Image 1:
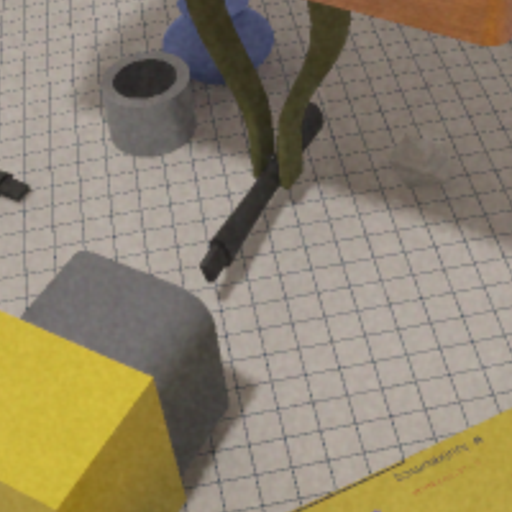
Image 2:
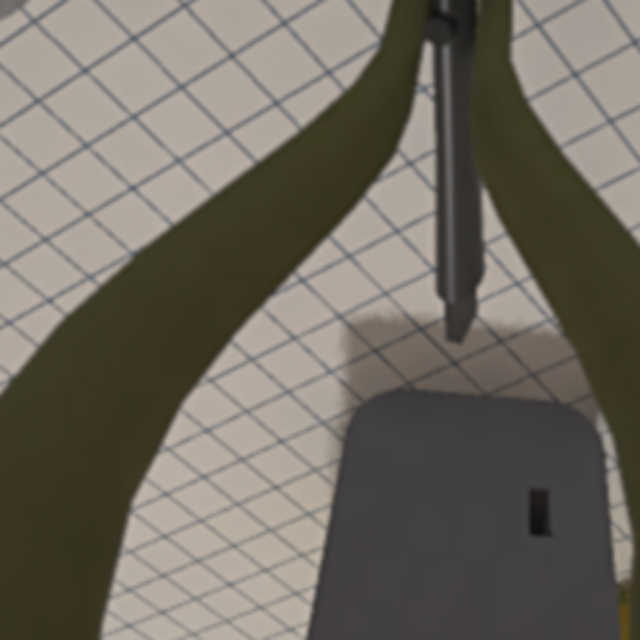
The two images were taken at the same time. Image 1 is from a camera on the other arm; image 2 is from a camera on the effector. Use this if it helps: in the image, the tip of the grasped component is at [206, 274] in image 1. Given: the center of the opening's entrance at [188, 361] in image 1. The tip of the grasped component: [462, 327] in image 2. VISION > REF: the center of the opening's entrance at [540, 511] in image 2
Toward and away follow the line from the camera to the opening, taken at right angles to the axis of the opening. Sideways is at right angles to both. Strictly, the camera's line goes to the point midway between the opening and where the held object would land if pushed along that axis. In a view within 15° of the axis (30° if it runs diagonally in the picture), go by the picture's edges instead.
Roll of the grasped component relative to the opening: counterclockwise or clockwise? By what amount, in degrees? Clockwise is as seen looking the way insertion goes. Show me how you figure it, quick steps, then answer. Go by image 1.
Across its leading end, its midline runs from [202, 265] to [210, 283]
Matched to the opening, that would run from [205, 265] to [207, 282]
So it's rolled about 18° clockwise
Answer: clockwise, 18 deg
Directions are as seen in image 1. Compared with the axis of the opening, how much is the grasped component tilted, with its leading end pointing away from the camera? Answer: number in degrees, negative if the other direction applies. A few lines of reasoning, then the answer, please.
Leading end at [206, 274]
50 mm back along its center line: [284, 160]
If it were straight, that would be at [298, 156]
The difference has a component of 11.0 px farther from the camera
At about 2.26 px/mm, that's 11.0 / 2.26 = 4.9 mm
Its tail end leans asin(4.9 / 50) = 6° that way, so its leading end points closer to the camera
Answer: -6
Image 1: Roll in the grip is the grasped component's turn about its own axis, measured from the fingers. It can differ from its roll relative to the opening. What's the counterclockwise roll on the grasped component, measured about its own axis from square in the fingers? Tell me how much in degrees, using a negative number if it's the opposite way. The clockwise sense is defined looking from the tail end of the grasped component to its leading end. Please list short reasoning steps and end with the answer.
Across its leading end, its midline runs from [202, 265] to [210, 283]
Square in the fingers, that would run from [205, 265] to [207, 282]
So it's rolled about 18° clockwise
Answer: -18
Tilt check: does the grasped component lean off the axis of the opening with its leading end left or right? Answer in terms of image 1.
right
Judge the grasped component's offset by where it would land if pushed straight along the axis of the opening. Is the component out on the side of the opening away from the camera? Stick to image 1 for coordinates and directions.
Yes
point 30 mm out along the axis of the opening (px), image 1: [251, 275]
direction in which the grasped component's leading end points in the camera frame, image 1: [-0.32, 0.64, -0.70]
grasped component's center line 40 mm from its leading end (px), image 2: [455, 56]
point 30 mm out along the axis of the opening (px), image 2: [567, 364]
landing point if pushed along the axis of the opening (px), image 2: [447, 470]
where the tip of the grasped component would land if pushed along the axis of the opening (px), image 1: [144, 355]
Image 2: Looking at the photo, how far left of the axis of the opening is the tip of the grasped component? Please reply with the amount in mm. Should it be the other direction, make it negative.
13.9
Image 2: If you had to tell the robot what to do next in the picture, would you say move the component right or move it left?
I'd say move it right.
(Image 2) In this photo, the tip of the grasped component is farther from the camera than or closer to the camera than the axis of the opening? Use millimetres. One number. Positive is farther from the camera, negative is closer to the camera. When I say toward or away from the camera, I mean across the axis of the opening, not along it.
3.7
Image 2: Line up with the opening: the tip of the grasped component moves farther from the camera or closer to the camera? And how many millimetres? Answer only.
closer, 3.7 mm
